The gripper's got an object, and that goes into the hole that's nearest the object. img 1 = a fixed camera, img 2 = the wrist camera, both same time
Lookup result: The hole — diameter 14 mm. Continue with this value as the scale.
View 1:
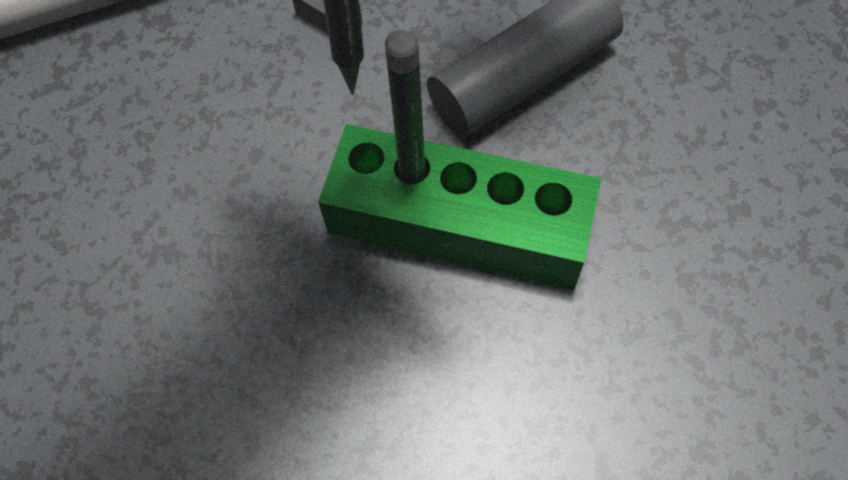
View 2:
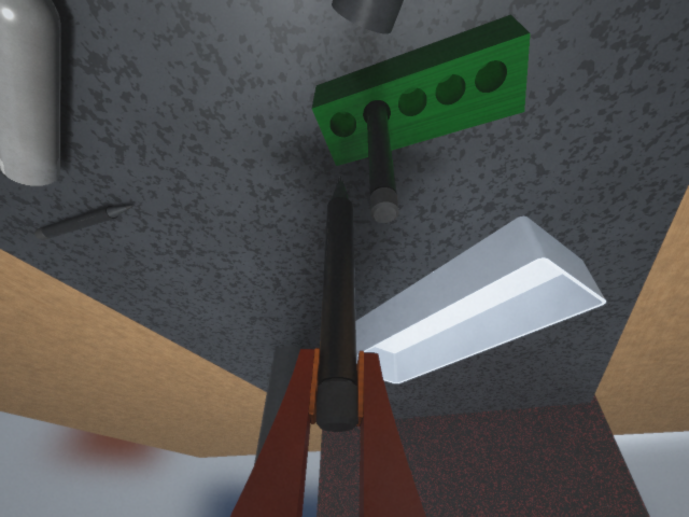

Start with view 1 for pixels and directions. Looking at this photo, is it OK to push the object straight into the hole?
Yes. It's lined up and straight, so push it straight in.
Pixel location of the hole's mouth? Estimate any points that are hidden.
[366, 158]
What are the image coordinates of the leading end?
[352, 93]
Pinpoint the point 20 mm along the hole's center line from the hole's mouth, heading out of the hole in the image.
[361, 129]
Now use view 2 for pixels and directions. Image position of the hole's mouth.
[343, 124]
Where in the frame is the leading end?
[340, 176]
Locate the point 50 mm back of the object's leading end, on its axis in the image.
[339, 264]
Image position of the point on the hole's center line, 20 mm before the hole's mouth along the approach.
[342, 145]
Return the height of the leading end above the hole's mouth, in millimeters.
43.1 mm
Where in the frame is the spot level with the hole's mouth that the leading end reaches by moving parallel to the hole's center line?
[343, 126]
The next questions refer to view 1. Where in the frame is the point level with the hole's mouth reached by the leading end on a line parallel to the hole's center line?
[364, 159]
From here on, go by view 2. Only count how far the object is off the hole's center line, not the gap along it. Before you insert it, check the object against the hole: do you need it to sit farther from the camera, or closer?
Closer
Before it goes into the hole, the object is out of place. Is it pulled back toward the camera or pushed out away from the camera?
Pushed out
